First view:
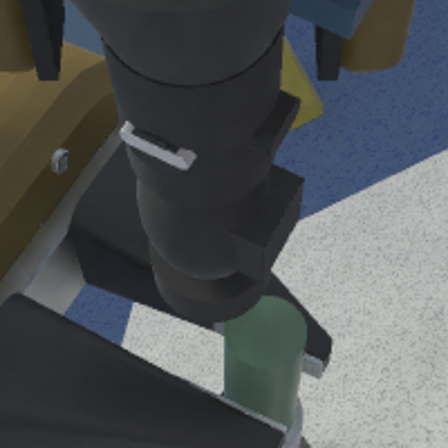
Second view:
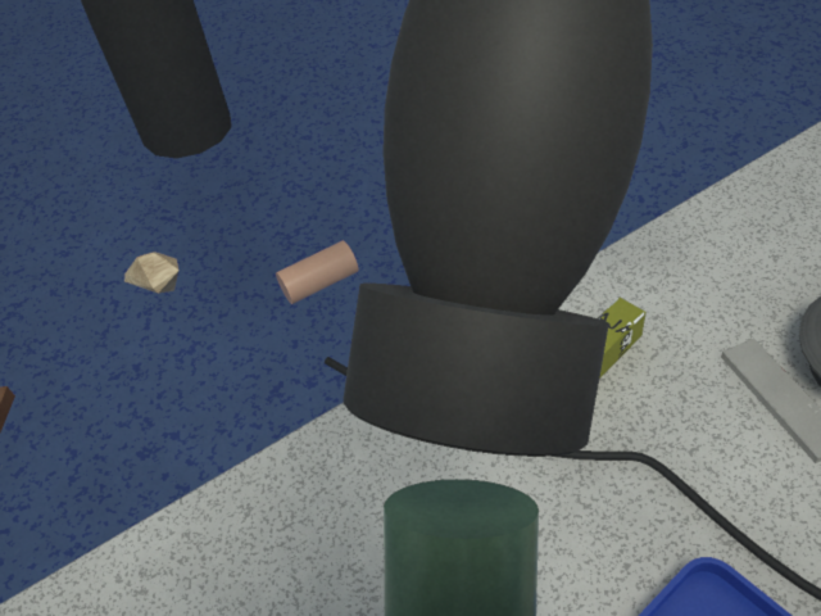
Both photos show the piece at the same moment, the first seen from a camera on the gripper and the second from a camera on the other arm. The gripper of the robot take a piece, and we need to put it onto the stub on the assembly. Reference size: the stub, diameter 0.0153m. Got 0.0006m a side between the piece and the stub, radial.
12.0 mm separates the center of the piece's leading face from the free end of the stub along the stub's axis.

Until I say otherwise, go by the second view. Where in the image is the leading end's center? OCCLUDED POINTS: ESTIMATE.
(464, 420)
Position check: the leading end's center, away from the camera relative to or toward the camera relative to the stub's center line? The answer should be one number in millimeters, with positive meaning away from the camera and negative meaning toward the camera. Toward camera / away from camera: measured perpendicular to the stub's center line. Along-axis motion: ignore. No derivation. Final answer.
-11.2
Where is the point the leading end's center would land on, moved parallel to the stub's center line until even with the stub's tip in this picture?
(463, 556)
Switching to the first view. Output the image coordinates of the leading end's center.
(212, 268)
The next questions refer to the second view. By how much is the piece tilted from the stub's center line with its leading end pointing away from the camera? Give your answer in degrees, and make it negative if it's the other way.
-4
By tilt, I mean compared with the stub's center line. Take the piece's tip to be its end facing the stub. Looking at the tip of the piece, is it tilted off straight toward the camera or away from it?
Toward
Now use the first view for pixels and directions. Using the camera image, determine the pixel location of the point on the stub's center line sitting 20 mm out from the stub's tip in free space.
(270, 271)
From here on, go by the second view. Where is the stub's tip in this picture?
(460, 506)
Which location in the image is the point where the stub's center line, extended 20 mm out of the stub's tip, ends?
(462, 305)
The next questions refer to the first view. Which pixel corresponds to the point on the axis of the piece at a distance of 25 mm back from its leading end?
(206, 201)
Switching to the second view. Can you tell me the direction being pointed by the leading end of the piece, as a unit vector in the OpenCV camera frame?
[-0.15, 0.98, 0.09]
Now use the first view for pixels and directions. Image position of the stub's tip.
(265, 331)
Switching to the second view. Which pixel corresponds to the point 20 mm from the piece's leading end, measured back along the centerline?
(502, 179)
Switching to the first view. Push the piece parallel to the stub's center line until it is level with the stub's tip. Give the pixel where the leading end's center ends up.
(213, 304)
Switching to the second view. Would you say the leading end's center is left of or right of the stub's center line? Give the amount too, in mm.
0.2 mm right
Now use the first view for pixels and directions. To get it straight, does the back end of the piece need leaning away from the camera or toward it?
Away from the camera
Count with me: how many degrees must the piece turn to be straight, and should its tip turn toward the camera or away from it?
9 degrees, toward the camera.
